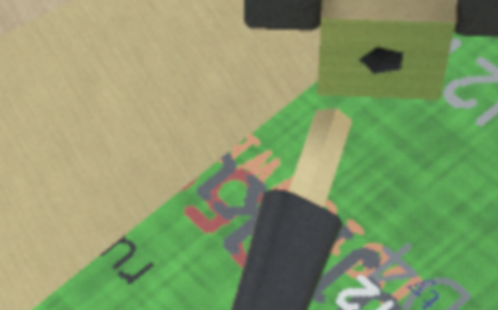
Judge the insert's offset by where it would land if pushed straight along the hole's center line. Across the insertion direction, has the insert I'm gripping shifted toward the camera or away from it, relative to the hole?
It has shifted toward the camera.
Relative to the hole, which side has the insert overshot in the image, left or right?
Left
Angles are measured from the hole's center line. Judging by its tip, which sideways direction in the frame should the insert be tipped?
Left
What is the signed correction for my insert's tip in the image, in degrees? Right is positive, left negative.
-12°
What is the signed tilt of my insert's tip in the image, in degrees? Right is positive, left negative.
12°
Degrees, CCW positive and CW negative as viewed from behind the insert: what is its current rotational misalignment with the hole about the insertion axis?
-26°
